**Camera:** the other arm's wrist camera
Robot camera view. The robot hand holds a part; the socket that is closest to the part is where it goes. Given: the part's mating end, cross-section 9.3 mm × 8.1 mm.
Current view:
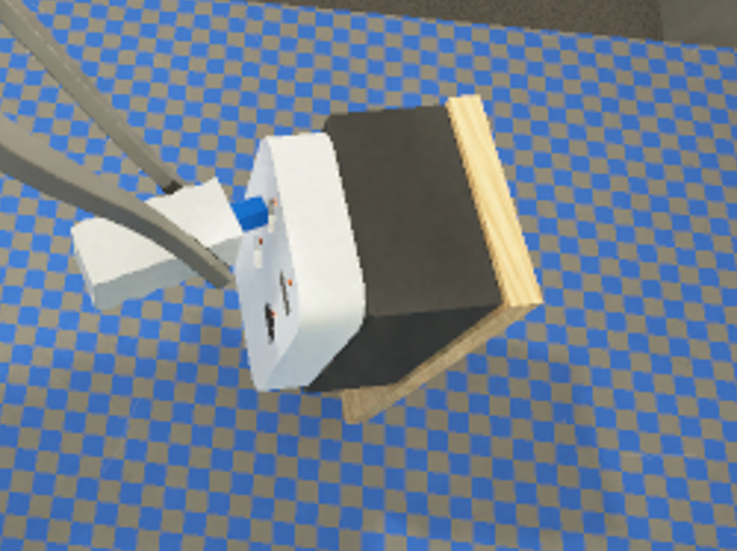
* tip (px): [262, 210]
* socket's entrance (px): [270, 216]
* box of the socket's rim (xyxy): [265, 199, 274, 233]
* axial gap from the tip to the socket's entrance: 3.3 mm
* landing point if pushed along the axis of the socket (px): [274, 208]
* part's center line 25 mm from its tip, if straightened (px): [171, 218]

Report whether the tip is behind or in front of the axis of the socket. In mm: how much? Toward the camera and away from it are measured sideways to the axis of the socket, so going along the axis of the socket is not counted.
Can't tell exactly from this view: probably between 17.0 mm in front and 2.0 mm in front. I'd look again from closer, or from another side.

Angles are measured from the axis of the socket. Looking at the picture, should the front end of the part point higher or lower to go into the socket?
lower

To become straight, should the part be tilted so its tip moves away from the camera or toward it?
It should be tilted so its tip moves toward the camera.

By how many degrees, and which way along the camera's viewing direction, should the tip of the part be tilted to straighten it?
8° toward the camera

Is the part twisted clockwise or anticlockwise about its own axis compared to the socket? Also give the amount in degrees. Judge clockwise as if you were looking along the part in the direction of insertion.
Hard to tell from this view: somewhere between 24° clockwise and 16° anticlockwise. A closer look or another angle would help.
